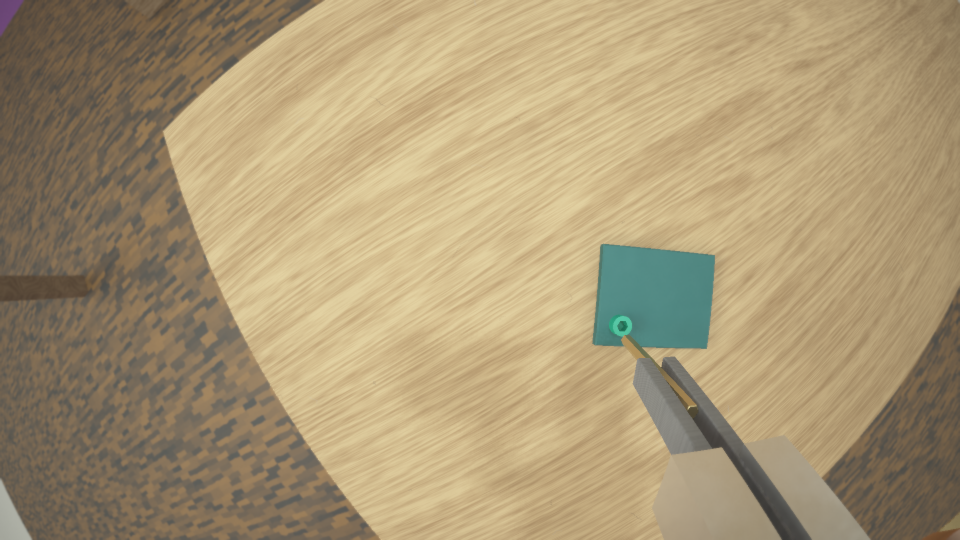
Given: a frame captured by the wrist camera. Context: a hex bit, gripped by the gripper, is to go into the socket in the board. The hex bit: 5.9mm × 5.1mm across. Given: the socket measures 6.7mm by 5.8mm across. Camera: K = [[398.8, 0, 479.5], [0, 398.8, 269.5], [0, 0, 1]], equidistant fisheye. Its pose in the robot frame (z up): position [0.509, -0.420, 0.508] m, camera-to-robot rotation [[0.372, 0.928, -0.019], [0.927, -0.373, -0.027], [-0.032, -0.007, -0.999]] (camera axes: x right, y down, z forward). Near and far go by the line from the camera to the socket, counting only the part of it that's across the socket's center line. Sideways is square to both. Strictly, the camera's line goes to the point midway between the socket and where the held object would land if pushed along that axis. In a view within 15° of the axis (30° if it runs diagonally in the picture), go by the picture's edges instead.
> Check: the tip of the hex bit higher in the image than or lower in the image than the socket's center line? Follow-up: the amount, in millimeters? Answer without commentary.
5.6 mm lower
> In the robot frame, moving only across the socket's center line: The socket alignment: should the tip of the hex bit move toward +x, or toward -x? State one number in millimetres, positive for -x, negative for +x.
+1.4
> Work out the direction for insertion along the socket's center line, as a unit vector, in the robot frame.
[0.00, 0.00, -1.00]
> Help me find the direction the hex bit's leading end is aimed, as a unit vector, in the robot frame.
[-0.16, 0.07, -0.99]
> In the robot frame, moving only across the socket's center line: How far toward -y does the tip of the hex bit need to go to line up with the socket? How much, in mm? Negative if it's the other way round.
-6.4
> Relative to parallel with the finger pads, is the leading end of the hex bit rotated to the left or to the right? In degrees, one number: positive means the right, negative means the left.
0.0
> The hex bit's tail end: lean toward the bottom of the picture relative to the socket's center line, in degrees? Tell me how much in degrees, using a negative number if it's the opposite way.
+9.1
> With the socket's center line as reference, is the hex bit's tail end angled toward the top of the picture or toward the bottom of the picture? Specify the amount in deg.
9.1° down
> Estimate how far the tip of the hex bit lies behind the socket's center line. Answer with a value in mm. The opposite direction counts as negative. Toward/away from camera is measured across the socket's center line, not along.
-3.4
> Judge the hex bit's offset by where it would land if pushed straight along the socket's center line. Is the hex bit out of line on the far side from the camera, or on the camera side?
On the camera side, 3.4 mm.
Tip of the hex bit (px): (626, 339)
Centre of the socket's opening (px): (622, 326)
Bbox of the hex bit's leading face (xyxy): [621, 334, 631, 344]
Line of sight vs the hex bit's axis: 26.9°
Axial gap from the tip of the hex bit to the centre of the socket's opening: 22.5 mm
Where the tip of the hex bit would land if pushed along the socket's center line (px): (613, 333)
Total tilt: 9.8°
